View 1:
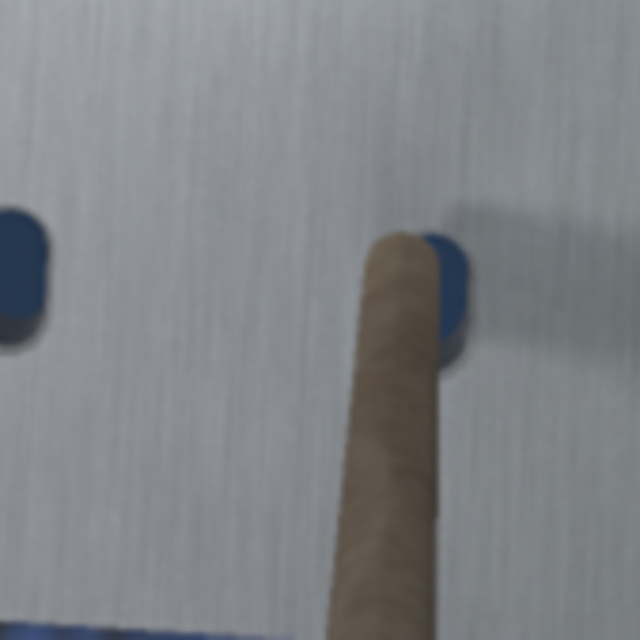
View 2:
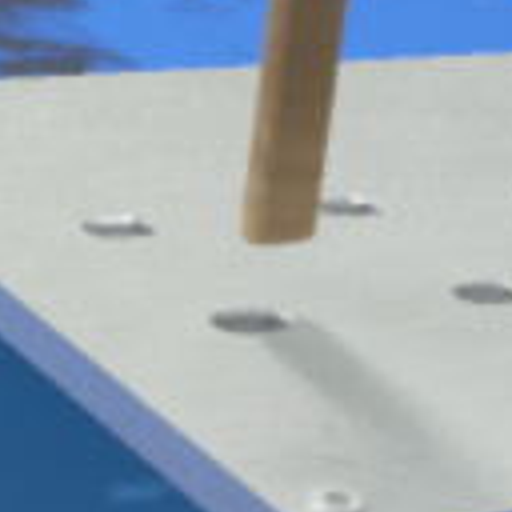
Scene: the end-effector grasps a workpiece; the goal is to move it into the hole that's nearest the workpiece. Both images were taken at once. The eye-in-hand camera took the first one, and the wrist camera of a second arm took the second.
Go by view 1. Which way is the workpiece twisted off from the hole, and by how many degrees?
Counterclockwise, 3°
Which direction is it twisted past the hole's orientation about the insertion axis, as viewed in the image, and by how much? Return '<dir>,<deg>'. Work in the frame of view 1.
counterclockwise,3
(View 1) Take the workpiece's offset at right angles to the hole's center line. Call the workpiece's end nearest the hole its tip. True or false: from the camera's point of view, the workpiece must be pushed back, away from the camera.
True
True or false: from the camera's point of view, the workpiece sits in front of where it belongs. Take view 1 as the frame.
True
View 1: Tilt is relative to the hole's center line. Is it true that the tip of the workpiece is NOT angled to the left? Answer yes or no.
yes
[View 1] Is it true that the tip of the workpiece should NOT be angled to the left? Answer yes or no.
no
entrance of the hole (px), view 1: (431, 305)
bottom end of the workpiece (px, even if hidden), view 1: (401, 298)
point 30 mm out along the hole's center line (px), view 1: (441, 472)
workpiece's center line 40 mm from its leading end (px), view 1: (388, 548)
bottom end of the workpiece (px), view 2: (276, 238)
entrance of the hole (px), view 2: (252, 320)
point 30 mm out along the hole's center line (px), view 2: (286, 88)
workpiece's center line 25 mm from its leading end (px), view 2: (303, 40)
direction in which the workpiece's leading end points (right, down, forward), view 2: [-0.09, 0.88, 0.46]
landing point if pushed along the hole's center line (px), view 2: (266, 310)
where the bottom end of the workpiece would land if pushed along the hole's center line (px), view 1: (400, 254)
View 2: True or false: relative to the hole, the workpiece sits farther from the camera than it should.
True
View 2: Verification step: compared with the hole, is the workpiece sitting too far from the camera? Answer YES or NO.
YES
